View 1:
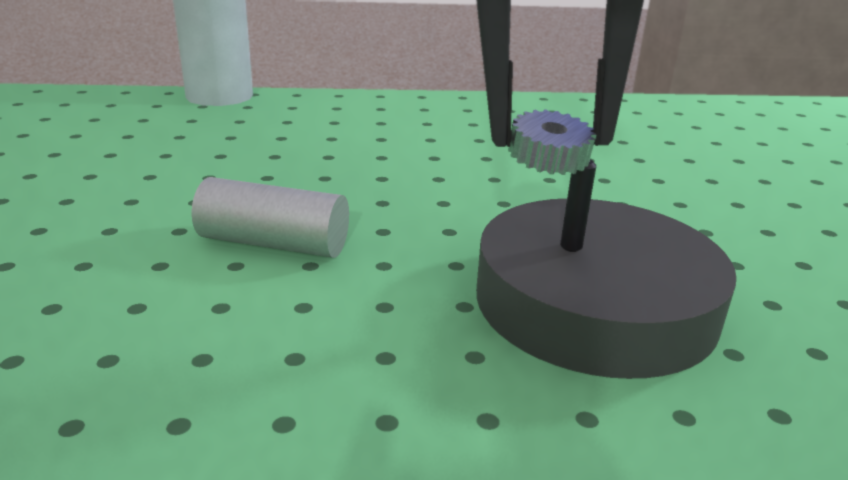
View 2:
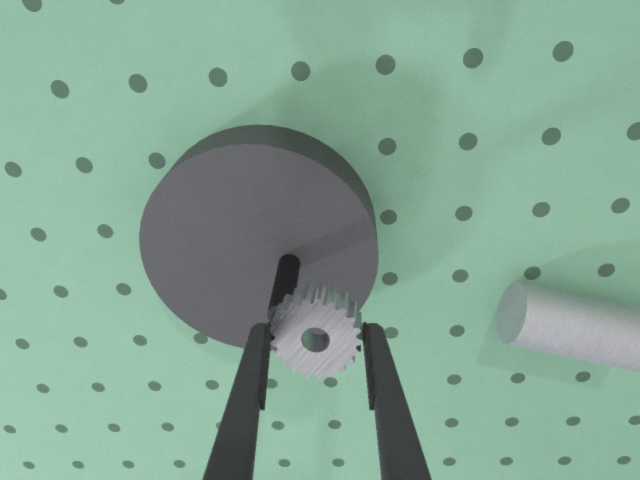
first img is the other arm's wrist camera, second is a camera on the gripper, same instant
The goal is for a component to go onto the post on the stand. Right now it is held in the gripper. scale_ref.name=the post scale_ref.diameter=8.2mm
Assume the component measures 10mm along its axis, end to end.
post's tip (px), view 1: [585, 161]
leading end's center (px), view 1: [548, 154]
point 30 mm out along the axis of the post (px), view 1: [599, 73]
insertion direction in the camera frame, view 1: [-0.03, 0.88, 0.48]
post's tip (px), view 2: [279, 318]
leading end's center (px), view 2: [319, 322]
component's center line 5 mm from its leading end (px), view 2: [317, 331]
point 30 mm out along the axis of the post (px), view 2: [265, 387]
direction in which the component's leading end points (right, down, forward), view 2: [0.11, -0.37, 0.92]
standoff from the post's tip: 2 mm
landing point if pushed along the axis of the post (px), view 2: [319, 318]
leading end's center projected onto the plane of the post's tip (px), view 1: [547, 159]
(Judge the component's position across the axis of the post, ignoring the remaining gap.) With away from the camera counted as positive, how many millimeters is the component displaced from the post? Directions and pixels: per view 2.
-2 mm
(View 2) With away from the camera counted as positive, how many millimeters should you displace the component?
2 mm
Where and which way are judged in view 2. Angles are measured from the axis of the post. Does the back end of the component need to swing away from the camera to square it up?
Yes
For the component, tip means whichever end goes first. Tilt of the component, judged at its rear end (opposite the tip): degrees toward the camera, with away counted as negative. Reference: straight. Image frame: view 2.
7°
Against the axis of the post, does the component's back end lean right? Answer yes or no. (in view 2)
no
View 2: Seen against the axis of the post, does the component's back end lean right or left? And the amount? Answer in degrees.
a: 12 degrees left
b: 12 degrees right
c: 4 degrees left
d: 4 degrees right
c
